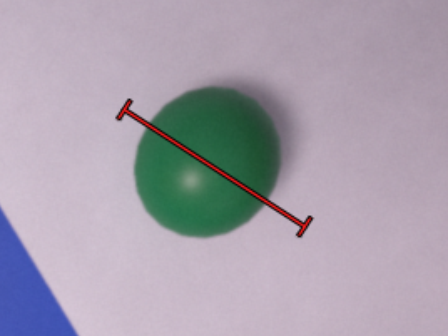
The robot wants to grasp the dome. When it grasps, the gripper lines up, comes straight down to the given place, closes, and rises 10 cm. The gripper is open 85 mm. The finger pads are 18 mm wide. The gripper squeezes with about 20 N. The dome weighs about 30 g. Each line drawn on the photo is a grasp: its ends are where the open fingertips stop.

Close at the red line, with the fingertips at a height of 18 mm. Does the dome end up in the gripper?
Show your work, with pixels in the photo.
Open fingertips: (124, 109) and (304, 226)
Way in: clear.
The fingers overlap it by 11 mm from their tips.
They meet a corner or a slope.
That's too steep for friction to hold.
Answer: No.
